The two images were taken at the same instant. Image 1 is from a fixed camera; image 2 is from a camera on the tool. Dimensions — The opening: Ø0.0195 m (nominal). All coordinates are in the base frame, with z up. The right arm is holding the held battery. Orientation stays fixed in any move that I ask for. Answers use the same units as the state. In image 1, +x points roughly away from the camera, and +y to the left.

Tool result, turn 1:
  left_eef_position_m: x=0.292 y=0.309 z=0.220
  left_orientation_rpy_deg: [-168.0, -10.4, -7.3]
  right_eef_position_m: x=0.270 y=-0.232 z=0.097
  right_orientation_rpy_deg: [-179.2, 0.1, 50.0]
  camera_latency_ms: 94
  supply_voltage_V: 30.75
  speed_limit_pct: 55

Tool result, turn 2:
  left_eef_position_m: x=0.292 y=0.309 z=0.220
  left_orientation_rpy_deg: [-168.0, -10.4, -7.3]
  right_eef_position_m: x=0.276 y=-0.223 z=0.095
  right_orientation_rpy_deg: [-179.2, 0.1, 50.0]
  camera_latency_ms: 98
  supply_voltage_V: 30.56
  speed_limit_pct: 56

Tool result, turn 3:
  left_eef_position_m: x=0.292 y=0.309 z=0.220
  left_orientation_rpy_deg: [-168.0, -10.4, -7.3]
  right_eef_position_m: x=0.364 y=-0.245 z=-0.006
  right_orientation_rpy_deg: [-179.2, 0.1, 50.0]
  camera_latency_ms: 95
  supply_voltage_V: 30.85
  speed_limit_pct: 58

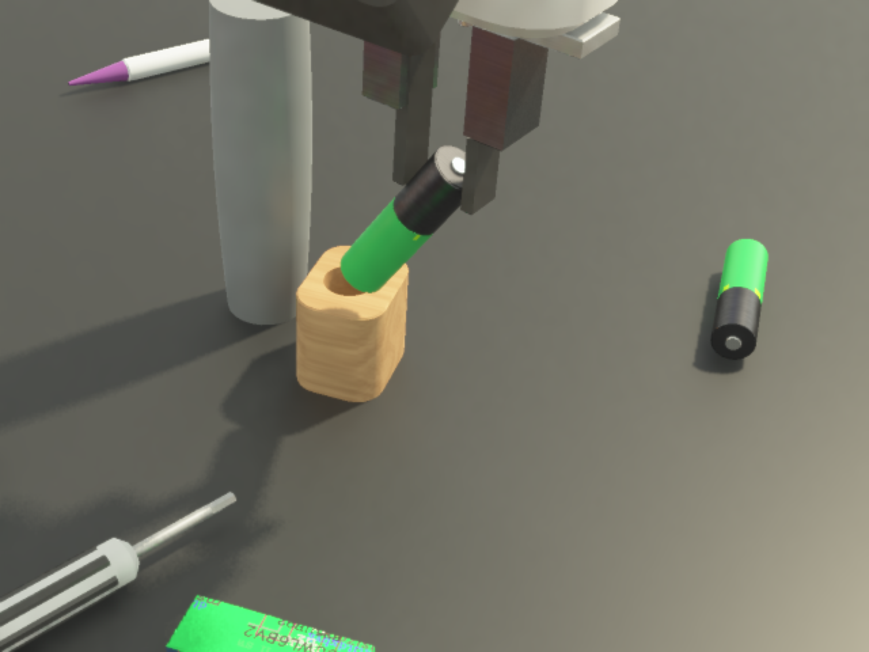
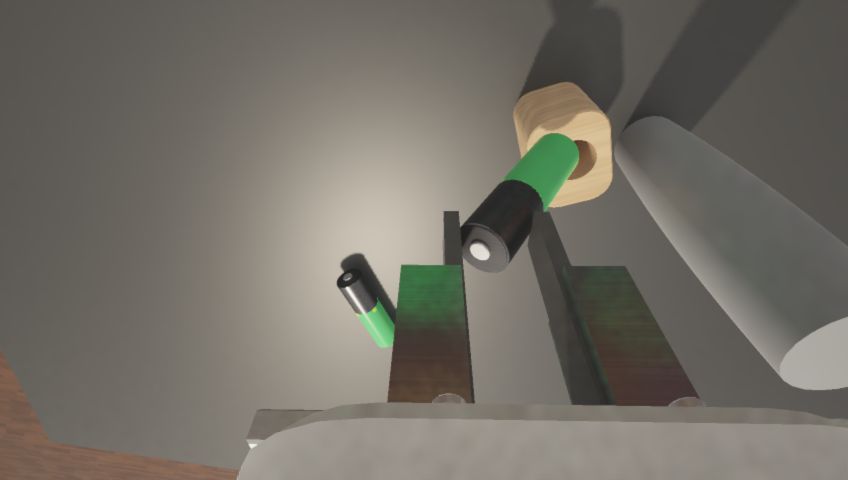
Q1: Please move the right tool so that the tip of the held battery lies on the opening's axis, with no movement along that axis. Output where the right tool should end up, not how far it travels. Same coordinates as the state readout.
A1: x=0.381 y=-0.241 z=-0.006
